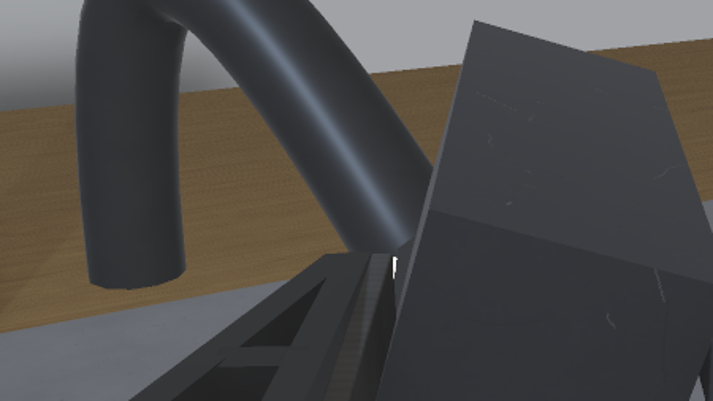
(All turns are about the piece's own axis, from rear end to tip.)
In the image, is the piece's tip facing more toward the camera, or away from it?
Away
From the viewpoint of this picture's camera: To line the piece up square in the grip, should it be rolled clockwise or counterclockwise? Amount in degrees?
Counterclockwise, 17 degrees
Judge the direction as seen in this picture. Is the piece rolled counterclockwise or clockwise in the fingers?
Clockwise
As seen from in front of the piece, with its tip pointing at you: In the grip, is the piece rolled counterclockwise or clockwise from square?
Counterclockwise
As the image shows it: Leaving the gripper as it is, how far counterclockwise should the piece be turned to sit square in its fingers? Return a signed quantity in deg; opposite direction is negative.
+17
